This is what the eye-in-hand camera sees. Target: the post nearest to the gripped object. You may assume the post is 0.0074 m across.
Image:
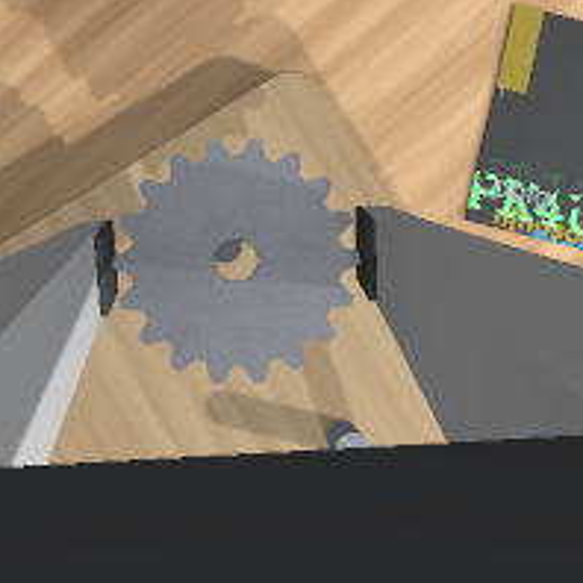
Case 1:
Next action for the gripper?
Move the gripped object 2 mm left and 4 mm toward the top of the picture. Then slide it straight on.
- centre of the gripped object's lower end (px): (236, 260)
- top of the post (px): (224, 244)
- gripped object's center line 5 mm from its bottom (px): (236, 260)
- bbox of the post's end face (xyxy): [206, 226, 242, 262]
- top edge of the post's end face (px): (224, 226)
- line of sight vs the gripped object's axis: 0°
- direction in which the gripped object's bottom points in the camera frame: [0.00, 0.06, 1.00]
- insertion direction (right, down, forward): [0.00, 0.09, 1.00]
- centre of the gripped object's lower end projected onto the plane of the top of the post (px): (235, 261)
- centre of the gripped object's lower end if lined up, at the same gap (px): (224, 242)
